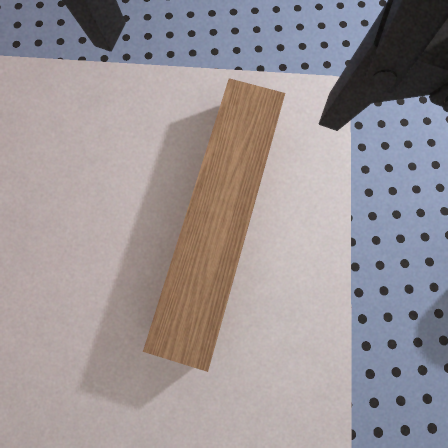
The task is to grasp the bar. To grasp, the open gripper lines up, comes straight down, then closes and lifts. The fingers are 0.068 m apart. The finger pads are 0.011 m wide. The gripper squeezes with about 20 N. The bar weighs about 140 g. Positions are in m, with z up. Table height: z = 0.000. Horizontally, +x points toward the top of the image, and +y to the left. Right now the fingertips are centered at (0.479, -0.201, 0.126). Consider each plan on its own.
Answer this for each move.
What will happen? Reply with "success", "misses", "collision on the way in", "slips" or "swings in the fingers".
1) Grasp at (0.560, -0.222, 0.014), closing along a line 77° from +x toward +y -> misses
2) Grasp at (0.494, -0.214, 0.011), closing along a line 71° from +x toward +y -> success
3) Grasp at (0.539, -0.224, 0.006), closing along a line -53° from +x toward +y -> collision on the way in
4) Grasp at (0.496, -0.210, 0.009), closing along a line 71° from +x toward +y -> success
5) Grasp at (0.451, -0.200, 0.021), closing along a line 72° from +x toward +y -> success
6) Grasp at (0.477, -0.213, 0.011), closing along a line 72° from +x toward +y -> success
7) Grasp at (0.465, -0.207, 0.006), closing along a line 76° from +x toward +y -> success
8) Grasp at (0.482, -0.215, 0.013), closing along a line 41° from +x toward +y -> collision on the way in
